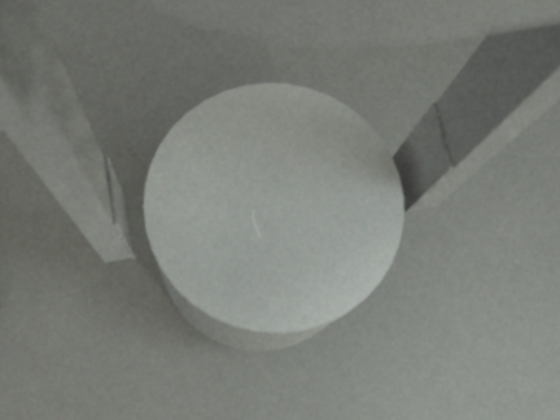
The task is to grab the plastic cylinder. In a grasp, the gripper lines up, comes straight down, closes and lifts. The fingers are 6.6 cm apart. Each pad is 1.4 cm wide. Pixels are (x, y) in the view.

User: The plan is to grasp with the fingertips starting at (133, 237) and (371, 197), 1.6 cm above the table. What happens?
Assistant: It's held firmly, and lifts cleanly.
